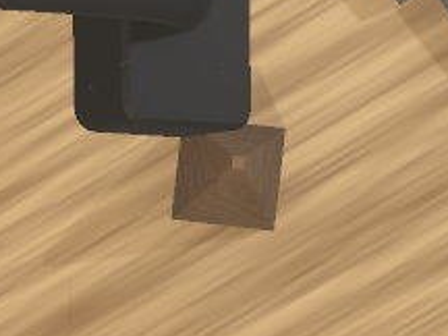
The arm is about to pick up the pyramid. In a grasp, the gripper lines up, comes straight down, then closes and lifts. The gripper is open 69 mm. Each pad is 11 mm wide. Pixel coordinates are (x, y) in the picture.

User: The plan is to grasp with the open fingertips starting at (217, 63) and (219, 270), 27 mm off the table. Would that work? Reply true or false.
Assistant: true
